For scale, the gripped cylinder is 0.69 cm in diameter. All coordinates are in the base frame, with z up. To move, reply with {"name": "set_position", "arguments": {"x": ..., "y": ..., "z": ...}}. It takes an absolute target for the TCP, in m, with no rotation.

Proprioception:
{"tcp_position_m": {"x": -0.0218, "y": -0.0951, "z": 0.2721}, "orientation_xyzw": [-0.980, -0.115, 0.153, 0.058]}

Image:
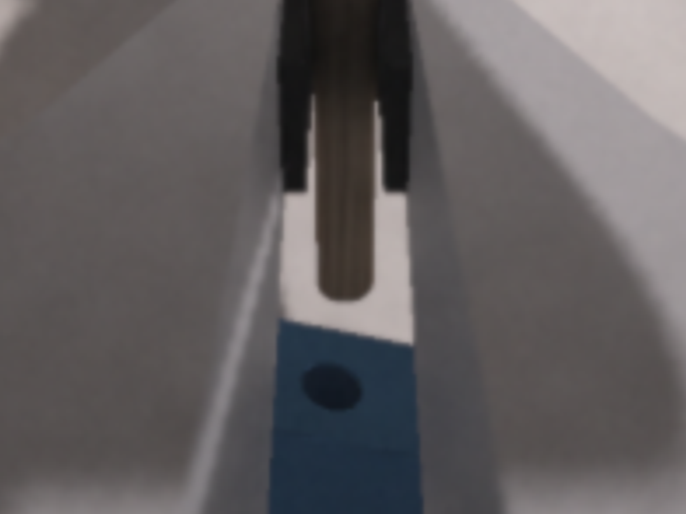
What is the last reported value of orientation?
[-0.980, -0.115, 0.153, 0.058]
